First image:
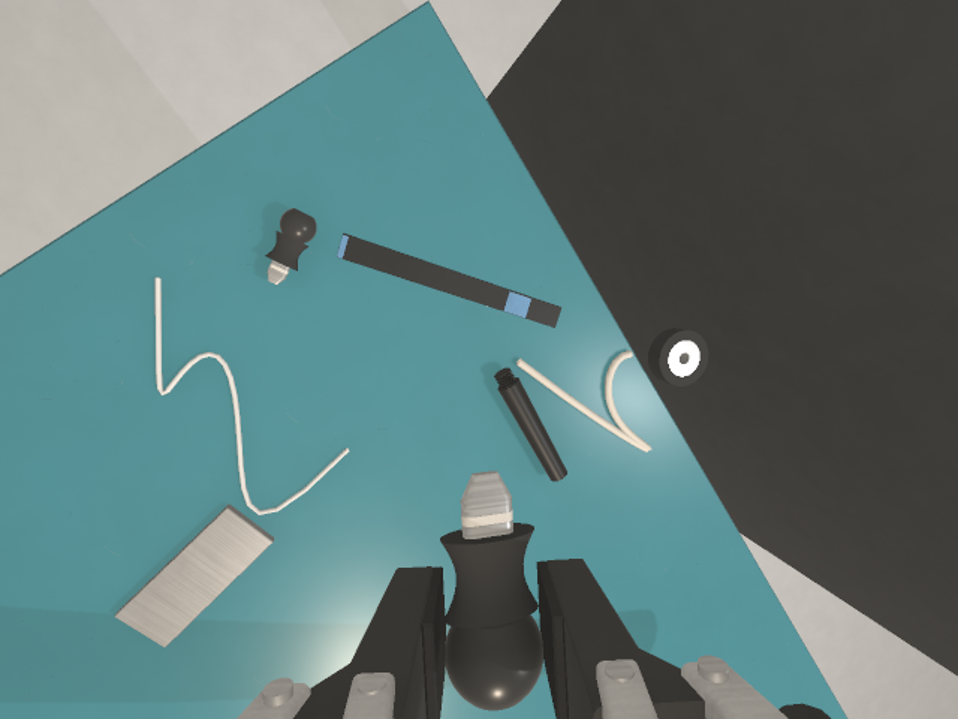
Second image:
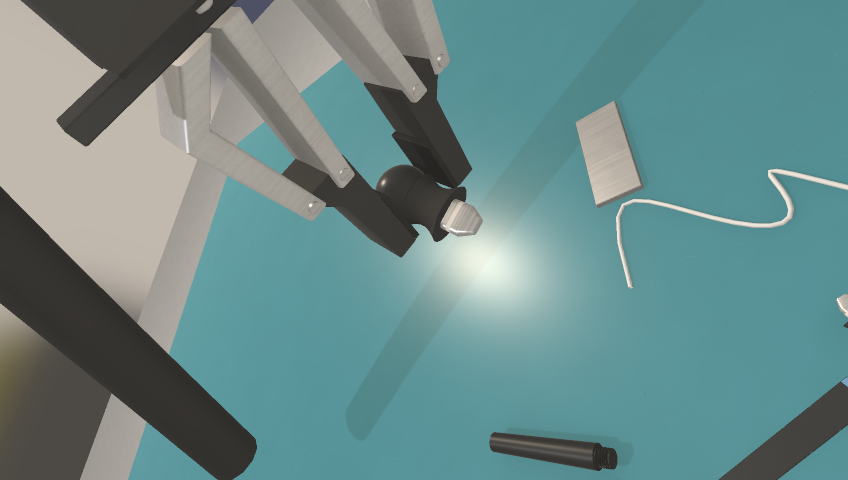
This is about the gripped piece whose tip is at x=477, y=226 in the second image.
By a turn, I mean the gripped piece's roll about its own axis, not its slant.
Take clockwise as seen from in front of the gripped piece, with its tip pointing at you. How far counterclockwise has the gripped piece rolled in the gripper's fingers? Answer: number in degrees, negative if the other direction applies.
14
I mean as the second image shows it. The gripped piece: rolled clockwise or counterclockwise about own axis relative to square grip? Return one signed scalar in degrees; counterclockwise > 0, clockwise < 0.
14
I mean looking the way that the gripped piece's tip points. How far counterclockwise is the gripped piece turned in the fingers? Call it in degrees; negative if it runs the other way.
-14
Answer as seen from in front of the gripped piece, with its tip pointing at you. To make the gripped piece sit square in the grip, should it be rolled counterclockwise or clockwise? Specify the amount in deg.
Clockwise, 14 deg
